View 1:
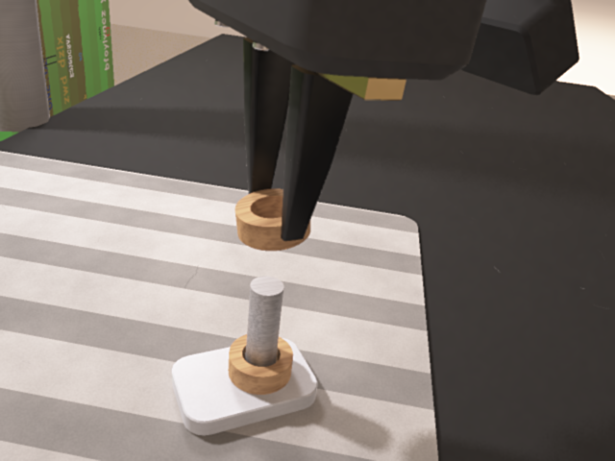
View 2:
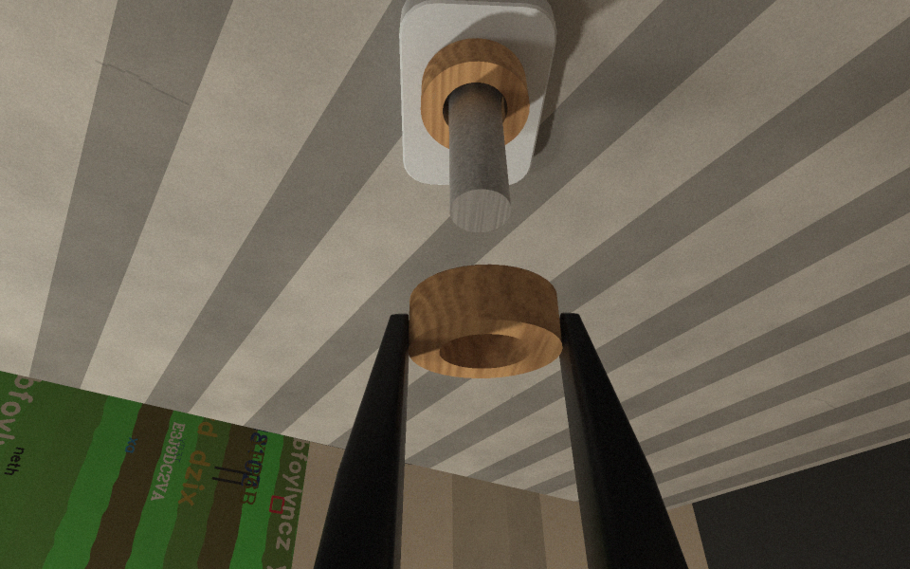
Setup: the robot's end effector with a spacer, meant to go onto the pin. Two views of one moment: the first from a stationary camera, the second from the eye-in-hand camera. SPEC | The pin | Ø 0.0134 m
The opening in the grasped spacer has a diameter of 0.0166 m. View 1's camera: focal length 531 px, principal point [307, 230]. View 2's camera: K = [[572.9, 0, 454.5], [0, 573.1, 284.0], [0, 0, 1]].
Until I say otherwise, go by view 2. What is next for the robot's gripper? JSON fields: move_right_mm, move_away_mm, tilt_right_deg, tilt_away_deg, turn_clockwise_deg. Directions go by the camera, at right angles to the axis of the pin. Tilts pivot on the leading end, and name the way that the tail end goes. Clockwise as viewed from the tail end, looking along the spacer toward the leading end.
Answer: {"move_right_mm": 0.4, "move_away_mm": 1.3, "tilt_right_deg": 1, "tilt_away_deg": -8, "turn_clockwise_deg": 0}
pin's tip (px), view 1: [267, 285]
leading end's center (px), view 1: [274, 230]
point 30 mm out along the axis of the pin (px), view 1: [272, 219]
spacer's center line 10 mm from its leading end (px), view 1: [272, 207]
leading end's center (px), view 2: [483, 300]
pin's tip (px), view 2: [480, 211]
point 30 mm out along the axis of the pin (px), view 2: [486, 327]
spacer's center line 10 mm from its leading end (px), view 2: [484, 349]
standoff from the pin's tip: 24.8 mm
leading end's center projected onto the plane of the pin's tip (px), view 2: [478, 207]
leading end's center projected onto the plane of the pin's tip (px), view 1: [269, 284]
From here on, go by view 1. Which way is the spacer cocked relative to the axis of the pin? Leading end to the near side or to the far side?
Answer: far side
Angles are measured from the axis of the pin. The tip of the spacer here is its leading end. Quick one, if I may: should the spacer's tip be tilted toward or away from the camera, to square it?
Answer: Toward
